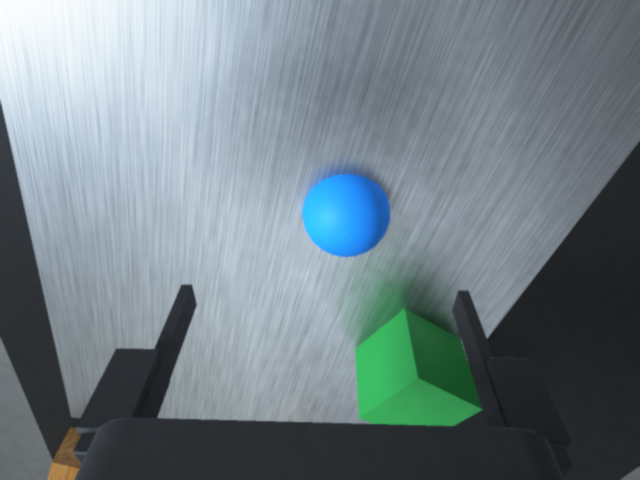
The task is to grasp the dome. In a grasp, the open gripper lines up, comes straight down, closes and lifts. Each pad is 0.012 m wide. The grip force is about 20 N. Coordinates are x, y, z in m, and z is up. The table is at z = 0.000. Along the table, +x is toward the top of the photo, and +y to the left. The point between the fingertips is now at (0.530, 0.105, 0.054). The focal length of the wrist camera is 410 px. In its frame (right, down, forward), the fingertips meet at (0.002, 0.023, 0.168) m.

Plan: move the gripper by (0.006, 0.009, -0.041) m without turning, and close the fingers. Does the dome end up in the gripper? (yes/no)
no

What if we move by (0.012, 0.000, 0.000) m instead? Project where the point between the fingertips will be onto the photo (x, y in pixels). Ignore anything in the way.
(324, 274)
